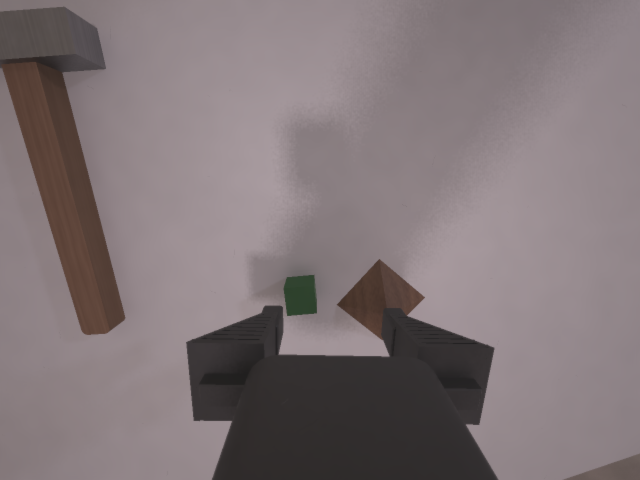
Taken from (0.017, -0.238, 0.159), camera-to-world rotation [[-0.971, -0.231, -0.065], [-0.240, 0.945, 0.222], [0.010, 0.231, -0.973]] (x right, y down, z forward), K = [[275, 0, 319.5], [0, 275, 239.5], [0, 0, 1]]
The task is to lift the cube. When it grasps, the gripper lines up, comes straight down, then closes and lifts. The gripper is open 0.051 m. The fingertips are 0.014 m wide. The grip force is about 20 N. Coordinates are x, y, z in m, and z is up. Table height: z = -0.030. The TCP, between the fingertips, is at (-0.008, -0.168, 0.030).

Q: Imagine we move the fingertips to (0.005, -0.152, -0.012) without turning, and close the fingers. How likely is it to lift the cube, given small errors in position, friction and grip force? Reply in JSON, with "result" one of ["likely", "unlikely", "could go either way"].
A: {"result": "could go either way"}
